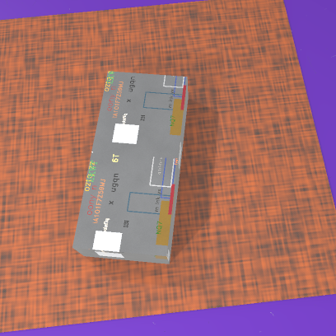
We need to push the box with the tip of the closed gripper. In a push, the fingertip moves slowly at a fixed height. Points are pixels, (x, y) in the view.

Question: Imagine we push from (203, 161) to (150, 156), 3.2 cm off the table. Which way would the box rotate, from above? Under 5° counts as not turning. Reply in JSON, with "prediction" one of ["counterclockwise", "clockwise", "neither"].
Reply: {"prediction": "neither"}

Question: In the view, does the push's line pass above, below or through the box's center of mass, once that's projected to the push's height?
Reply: Through it

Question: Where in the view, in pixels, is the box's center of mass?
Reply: (137, 163)

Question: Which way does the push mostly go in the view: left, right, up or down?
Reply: left
